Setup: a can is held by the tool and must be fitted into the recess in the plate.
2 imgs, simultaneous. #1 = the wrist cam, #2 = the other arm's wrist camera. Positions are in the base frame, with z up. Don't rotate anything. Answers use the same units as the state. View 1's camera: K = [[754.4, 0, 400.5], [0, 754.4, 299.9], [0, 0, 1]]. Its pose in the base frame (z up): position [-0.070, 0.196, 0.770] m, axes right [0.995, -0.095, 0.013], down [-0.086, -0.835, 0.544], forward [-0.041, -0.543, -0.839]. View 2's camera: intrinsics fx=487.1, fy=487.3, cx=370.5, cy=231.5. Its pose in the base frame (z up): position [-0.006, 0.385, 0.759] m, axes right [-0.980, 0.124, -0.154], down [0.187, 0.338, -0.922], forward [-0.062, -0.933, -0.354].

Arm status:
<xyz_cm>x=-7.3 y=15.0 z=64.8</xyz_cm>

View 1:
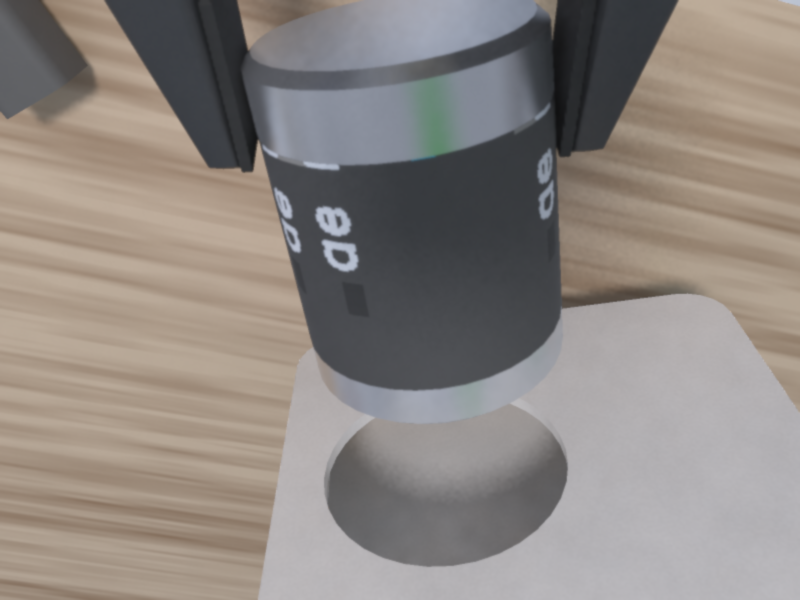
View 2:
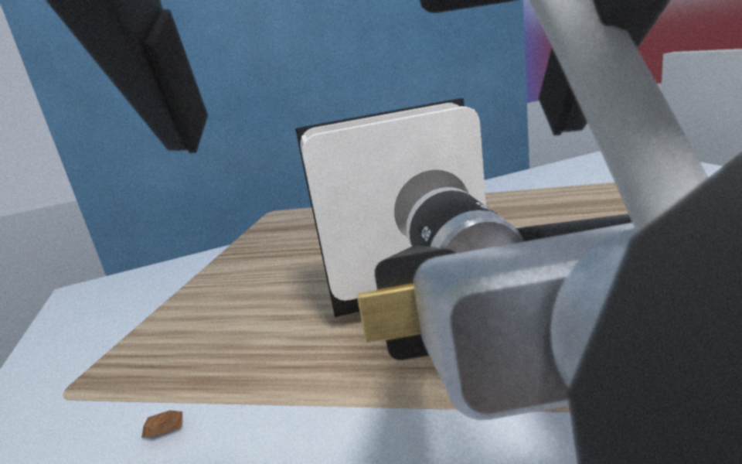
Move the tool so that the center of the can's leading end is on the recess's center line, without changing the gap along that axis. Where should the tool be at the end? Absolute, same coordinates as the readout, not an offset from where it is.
x=-7.6 y=15.0 z=64.8
